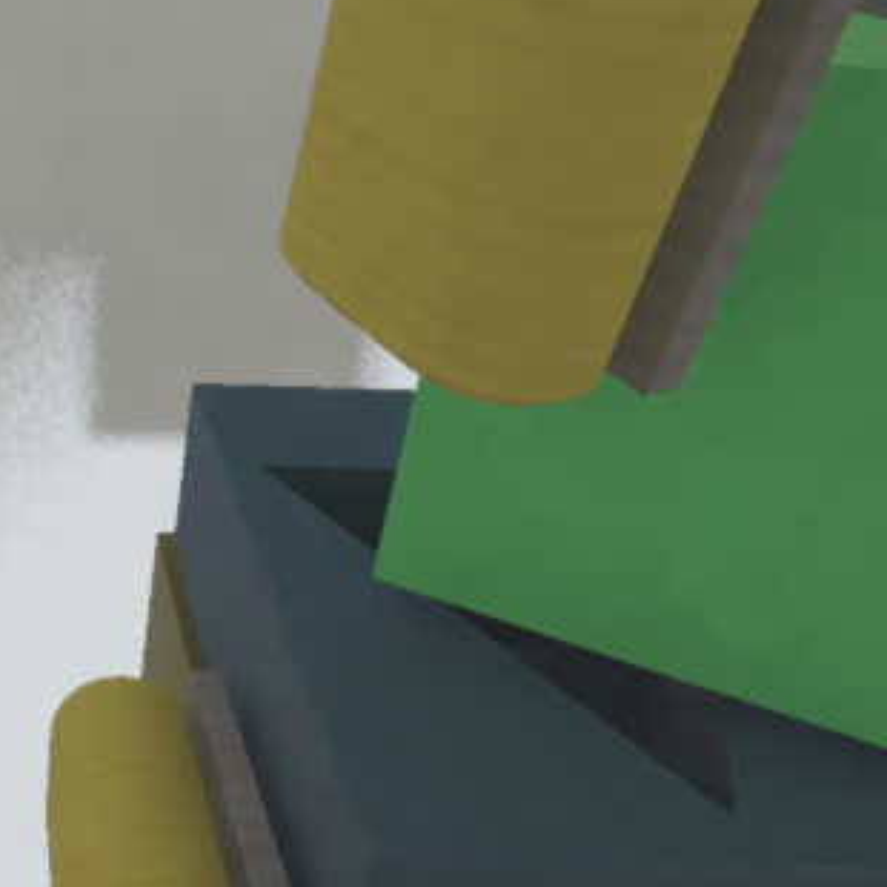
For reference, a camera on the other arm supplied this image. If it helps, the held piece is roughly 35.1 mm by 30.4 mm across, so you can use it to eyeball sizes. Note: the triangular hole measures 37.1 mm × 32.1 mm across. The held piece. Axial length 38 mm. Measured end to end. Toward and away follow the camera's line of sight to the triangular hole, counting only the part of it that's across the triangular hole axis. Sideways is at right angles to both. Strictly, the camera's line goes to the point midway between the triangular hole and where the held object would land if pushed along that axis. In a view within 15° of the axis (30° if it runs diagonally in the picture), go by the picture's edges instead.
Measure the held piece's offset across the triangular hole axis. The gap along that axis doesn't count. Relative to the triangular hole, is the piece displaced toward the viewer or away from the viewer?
Toward the viewer

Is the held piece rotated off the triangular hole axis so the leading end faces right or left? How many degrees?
left, 1°

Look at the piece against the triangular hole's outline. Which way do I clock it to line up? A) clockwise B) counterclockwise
A

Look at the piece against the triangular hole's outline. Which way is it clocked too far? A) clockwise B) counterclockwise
B
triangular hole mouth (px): (539, 557)
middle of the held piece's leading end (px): (651, 576)
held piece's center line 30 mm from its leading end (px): (794, 173)
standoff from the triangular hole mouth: 2.4 mm
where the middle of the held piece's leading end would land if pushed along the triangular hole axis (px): (642, 603)
